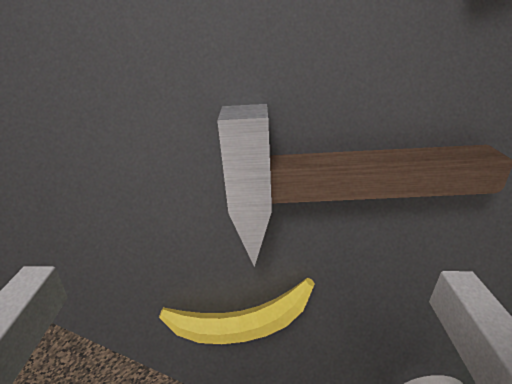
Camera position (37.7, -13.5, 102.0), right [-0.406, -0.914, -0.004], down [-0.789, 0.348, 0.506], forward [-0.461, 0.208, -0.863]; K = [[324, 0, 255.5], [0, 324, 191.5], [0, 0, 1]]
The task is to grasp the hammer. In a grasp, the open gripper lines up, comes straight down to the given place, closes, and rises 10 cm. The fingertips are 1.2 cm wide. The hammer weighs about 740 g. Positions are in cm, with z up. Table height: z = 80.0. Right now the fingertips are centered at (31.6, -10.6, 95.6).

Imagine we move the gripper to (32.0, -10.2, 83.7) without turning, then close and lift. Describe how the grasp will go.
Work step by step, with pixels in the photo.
Open fingertips: (157, 130) and (331, 132)
Their height above the table: 3.7 cm
Way in: clear.
Between the pads: nothing. They close 0.6 cm short of it.
Answer: The fingers miss it, and close on air.

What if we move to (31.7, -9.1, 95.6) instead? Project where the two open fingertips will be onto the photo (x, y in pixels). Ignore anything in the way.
(19, 297) and (380, 301)

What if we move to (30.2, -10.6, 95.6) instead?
(94, 314) and (441, 318)

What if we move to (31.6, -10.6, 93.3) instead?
(97, 232) and (402, 236)
